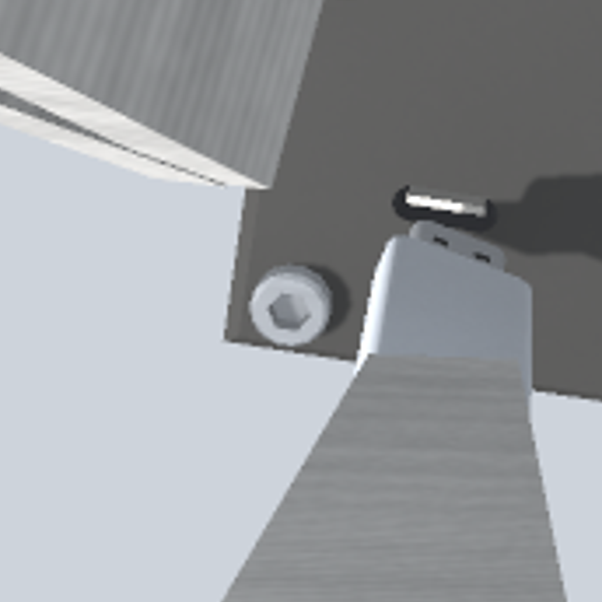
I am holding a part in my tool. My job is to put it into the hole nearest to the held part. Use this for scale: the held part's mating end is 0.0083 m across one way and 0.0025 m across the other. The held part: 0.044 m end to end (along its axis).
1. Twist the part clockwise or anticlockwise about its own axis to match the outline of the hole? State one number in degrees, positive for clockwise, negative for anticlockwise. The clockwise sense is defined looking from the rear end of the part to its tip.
-13

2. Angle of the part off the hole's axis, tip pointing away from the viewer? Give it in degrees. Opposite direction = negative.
0

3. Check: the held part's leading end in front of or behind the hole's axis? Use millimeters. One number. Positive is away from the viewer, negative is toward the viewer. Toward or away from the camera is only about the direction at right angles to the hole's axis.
1.8

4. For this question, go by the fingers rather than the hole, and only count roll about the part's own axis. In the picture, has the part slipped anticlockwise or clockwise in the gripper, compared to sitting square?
clockwise

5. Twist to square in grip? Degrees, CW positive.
-21°

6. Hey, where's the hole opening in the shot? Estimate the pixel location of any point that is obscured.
[445, 209]

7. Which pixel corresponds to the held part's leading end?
[457, 245]

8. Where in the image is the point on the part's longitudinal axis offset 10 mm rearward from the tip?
[452, 299]

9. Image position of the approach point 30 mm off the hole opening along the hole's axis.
[422, 386]

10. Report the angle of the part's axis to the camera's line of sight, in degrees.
25

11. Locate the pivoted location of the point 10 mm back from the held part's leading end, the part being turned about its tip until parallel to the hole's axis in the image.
[452, 299]

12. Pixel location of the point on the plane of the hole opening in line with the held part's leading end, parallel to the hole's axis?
[459, 230]

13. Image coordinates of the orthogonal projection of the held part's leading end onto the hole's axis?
[443, 223]
